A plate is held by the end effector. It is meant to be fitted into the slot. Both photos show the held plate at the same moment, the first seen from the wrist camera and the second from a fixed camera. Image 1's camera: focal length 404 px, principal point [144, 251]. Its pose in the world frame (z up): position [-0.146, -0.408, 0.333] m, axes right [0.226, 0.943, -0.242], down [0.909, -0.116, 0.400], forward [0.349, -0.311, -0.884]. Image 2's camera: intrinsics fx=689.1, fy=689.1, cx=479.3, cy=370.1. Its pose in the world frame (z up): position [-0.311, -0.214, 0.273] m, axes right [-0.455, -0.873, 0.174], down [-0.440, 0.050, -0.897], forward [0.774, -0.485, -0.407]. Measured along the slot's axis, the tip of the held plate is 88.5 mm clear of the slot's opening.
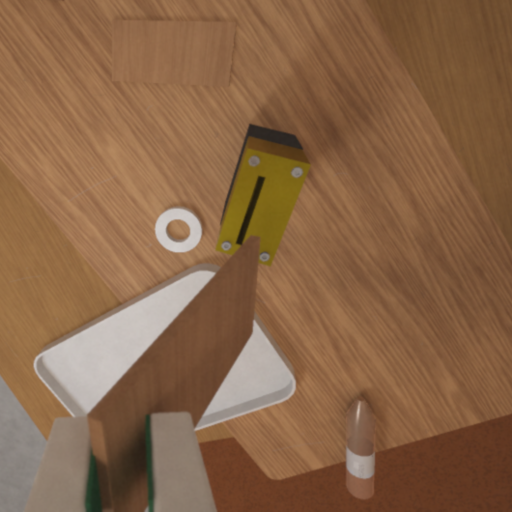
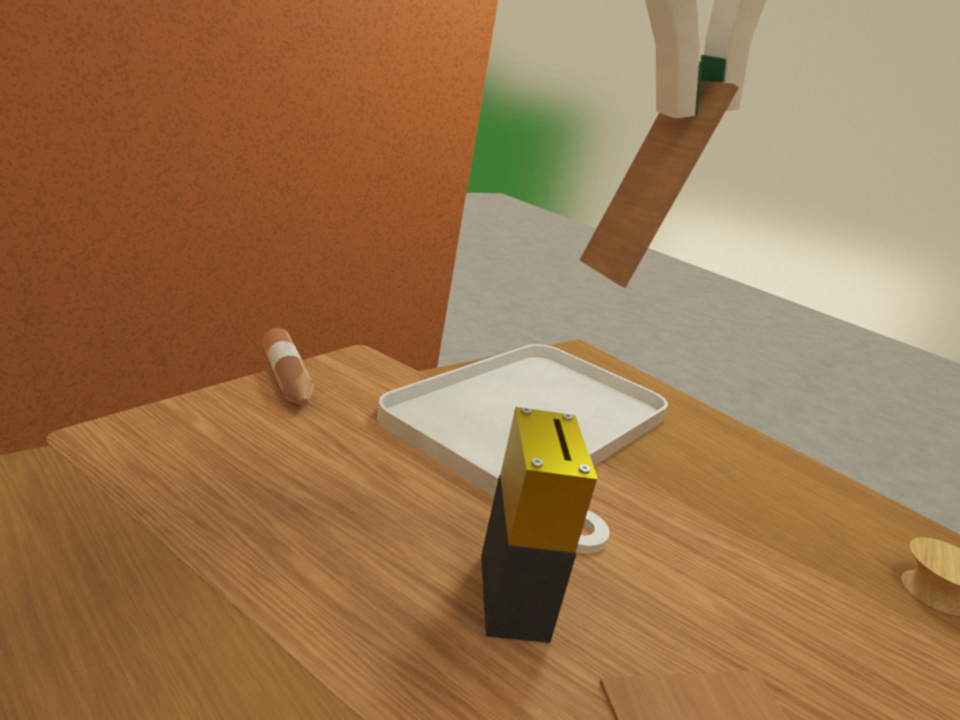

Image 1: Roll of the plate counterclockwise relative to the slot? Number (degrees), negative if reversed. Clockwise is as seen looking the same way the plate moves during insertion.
13.9
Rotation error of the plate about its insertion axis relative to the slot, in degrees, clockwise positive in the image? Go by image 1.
-13.9
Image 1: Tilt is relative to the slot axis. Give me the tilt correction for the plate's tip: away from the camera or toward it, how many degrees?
Away from the camera, 2.0°
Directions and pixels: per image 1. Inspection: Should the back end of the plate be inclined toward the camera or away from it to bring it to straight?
The back end should be inclined 2.0° toward the camera.
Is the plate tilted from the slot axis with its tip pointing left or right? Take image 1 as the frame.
Right
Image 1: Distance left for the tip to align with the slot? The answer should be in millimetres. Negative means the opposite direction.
1.8
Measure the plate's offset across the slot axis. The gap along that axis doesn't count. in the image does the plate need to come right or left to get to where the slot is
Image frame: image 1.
left
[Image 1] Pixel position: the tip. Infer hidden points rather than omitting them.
[251, 286]
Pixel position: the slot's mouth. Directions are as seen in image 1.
[249, 211]
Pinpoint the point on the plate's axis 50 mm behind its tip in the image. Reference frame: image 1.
[192, 368]
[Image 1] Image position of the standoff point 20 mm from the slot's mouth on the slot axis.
[249, 223]
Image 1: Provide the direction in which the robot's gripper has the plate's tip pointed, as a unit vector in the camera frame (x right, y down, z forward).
[0.53, -0.40, 0.74]
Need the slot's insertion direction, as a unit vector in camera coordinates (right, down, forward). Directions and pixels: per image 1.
[0.24, -0.40, 0.88]
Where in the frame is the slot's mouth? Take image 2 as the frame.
[561, 438]
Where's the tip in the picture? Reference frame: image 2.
[600, 273]
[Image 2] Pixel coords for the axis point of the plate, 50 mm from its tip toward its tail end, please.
[656, 172]
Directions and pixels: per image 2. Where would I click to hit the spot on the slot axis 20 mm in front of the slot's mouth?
[570, 404]
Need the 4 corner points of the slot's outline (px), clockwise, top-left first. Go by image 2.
[552, 418], [559, 419], [572, 461], [564, 460]
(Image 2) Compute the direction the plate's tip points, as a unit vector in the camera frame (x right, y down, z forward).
[-0.45, 0.86, 0.24]
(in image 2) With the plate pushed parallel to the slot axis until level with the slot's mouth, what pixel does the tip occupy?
[558, 438]
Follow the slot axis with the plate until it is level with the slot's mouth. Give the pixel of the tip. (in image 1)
[253, 212]
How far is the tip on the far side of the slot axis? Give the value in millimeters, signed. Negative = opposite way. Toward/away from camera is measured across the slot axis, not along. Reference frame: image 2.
-0.7
